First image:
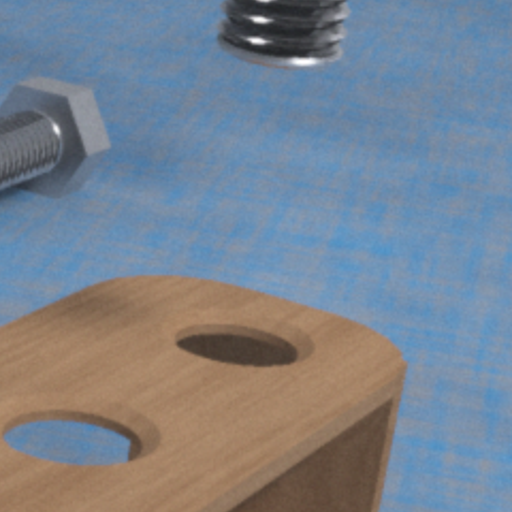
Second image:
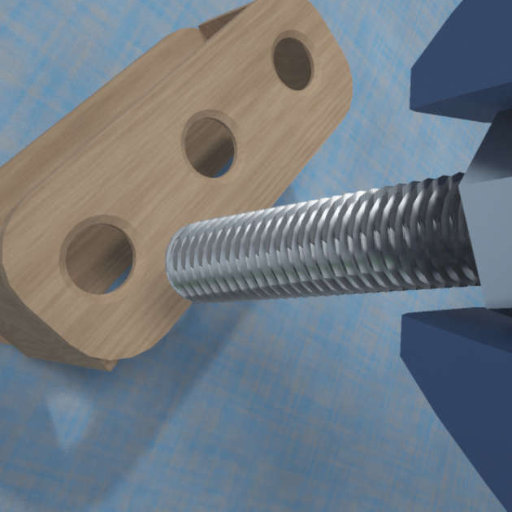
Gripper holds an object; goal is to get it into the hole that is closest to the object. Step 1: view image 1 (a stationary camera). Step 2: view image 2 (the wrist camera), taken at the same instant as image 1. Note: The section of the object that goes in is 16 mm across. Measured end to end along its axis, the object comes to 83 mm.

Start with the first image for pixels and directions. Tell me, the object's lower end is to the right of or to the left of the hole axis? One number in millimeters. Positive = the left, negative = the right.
0
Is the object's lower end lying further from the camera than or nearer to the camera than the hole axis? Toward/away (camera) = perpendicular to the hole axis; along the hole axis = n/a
Further
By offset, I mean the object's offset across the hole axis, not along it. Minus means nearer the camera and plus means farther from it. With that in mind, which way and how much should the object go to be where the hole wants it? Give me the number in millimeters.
-1 mm
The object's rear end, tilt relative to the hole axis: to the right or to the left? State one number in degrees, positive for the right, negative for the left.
+0.4
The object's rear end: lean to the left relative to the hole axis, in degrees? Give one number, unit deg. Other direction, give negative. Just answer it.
-0.4
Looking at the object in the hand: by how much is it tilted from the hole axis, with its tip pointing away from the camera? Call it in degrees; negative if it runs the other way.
+3.3
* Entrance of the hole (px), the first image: (237, 336)
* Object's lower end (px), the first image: (278, 51)
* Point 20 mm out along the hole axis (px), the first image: (260, 189)
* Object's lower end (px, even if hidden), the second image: (200, 262)
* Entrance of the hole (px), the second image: (105, 258)
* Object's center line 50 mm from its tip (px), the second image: (401, 237)
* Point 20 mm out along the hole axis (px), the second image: (152, 257)
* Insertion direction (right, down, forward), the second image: [-0.78, 0.07, 0.62]
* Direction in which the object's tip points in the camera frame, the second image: [-0.79, 0.13, 0.60]
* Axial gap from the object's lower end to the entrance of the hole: 37 mm
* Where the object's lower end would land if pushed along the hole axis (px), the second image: (105, 264)
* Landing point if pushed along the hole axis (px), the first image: (234, 332)
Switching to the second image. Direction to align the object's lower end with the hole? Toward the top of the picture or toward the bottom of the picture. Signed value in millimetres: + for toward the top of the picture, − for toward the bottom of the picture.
+1
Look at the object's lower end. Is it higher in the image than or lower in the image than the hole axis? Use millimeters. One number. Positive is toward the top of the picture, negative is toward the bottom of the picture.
-1
